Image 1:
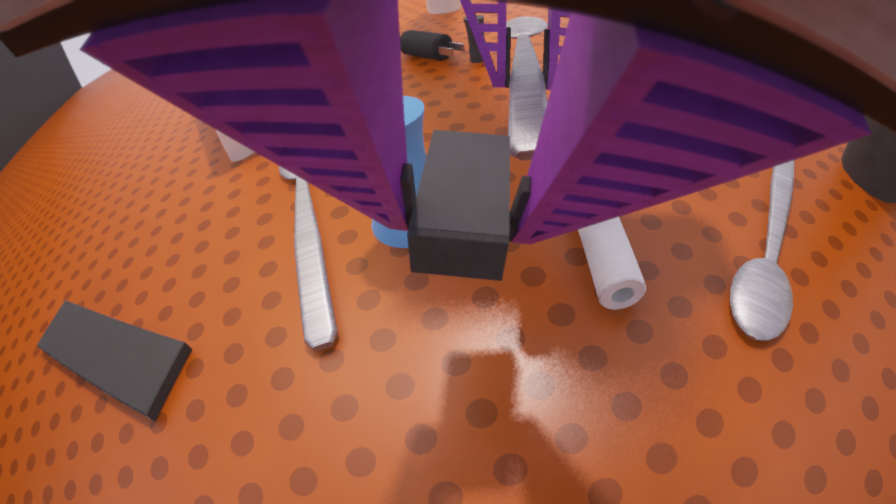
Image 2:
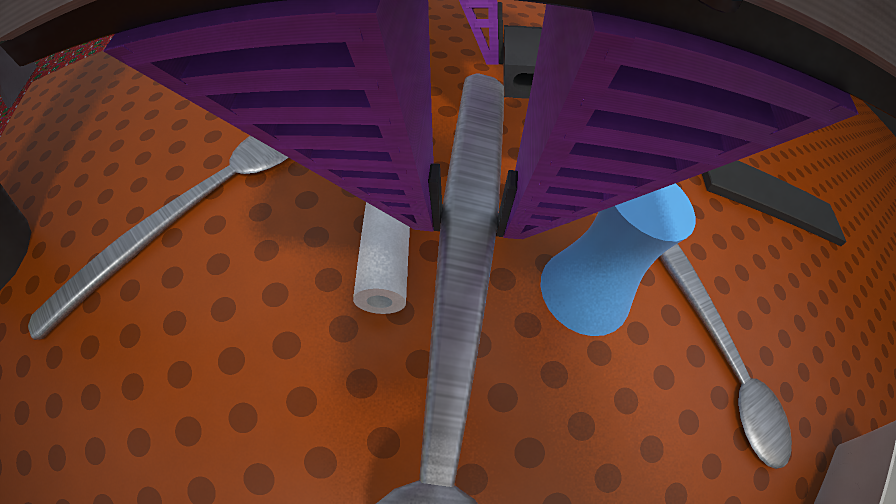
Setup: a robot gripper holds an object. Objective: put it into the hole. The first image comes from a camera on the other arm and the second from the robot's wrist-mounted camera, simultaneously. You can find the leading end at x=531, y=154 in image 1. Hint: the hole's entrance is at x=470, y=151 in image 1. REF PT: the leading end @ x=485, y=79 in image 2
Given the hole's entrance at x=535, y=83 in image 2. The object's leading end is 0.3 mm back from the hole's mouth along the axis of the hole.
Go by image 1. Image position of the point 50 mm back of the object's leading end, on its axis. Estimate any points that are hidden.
x=527, y=84
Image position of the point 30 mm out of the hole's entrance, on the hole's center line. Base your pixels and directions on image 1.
x=477, y=99
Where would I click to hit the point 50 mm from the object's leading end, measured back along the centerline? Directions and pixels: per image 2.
x=473, y=187
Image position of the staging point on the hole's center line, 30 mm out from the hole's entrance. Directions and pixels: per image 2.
x=542, y=134
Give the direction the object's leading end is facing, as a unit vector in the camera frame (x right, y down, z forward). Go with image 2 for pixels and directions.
[0.12, -0.82, 0.56]
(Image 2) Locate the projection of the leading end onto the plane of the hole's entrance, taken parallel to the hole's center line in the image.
x=485, y=78
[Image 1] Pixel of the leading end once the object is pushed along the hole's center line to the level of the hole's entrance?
x=531, y=155
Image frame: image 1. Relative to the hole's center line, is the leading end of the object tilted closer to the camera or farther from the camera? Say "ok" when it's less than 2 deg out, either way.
Closer
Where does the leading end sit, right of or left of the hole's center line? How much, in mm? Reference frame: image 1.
Right, 16.6 mm
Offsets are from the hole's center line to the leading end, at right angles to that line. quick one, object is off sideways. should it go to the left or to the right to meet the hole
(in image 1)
to the left
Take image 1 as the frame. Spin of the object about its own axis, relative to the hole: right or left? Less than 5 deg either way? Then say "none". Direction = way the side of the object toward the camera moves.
Left
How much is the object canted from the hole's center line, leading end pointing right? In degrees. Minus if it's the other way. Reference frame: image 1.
-1
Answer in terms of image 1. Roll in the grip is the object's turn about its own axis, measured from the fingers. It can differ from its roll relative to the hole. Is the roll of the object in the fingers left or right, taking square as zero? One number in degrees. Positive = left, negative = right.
12
